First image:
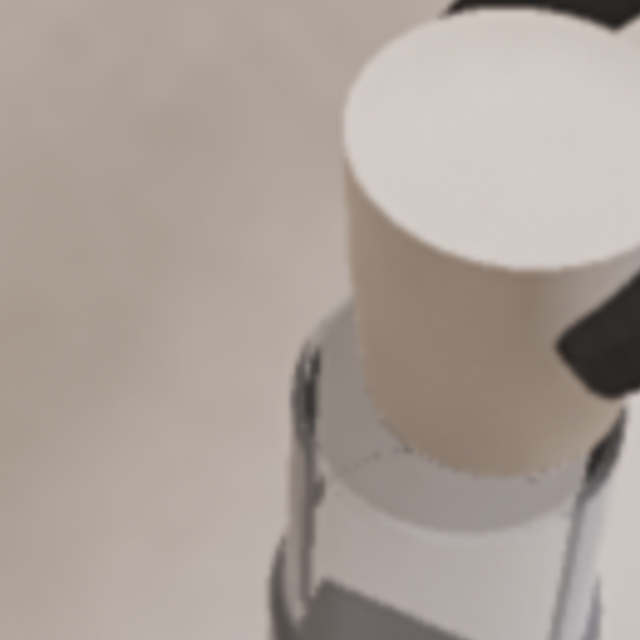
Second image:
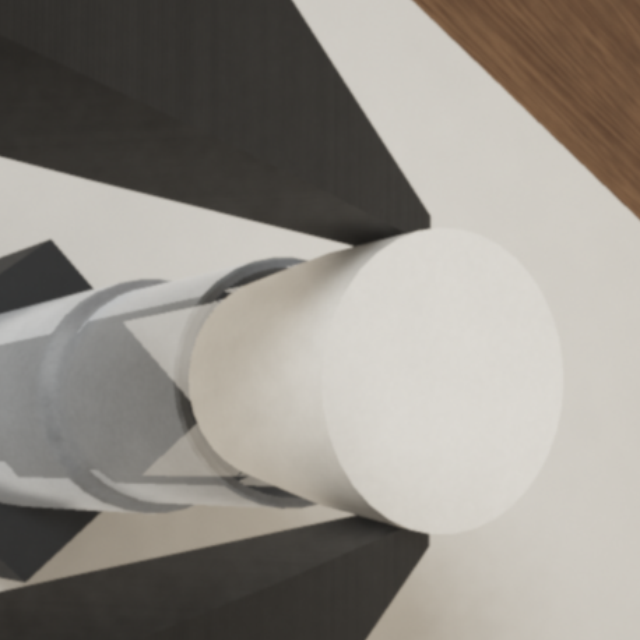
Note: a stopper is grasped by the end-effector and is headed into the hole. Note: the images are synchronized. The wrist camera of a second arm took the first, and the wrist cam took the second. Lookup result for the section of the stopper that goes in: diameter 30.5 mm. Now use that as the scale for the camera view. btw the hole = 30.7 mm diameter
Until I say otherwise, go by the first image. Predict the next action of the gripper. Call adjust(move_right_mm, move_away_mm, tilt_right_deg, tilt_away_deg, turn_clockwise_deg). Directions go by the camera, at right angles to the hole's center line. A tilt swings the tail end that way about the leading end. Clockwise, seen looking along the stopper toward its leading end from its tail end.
adjust(-3.1, -1.8, 1, -4, 0)
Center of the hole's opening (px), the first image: x=459, y=397
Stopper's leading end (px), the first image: x=495, y=366
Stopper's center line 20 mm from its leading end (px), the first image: x=511, y=230
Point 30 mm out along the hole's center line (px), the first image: x=483, y=207
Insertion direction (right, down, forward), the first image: [-0.05, 0.72, 0.69]
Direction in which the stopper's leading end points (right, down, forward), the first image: [-0.05, 0.76, 0.64]
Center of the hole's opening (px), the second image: x=298, y=381
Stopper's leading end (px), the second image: x=289, y=379
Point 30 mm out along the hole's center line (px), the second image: x=447, y=367
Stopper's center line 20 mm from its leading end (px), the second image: x=382, y=380
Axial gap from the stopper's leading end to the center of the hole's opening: 3.4 mm
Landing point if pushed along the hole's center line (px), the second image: x=274, y=380
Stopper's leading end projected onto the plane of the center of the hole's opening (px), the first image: x=492, y=386
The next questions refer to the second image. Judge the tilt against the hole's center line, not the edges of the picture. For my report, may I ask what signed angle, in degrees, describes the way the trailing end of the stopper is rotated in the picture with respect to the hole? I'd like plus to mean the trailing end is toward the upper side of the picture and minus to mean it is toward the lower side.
-3°
